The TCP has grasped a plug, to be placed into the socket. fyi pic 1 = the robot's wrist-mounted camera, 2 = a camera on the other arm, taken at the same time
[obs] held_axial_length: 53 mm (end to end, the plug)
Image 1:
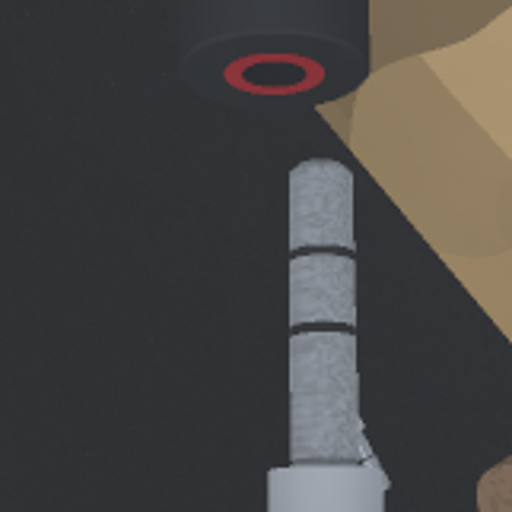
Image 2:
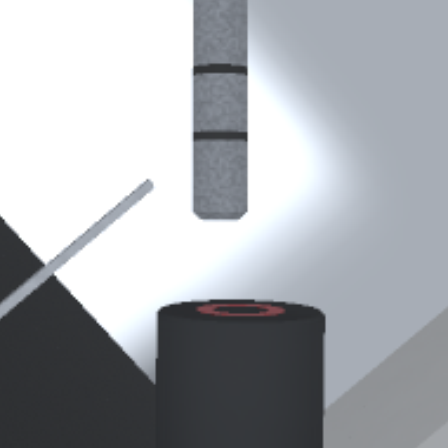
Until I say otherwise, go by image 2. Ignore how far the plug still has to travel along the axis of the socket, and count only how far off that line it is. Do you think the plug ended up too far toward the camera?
Yes

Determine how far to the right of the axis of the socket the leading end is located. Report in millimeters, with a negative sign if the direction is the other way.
-2.6

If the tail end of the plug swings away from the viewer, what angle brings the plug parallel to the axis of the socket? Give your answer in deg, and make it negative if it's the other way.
-1

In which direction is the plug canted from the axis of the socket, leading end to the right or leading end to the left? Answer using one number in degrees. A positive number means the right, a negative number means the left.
1

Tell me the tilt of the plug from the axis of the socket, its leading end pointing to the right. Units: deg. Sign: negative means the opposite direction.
1
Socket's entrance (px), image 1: (274, 74)
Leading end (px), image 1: (320, 166)
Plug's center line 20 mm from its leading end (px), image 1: (323, 364)
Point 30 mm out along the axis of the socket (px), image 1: (275, 357)
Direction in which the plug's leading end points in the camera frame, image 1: [-0.01, -0.95, 0.32]
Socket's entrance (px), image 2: (240, 309)
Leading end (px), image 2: (219, 219)
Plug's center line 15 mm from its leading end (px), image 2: (220, 89)
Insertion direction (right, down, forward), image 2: [-0.01, 1.00, 0.01]
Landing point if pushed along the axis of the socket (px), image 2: (218, 314)
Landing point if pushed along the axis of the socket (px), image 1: (318, 67)

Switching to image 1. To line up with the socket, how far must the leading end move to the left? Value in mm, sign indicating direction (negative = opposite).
4.6

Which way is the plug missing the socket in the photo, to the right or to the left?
It's missing it to the right.
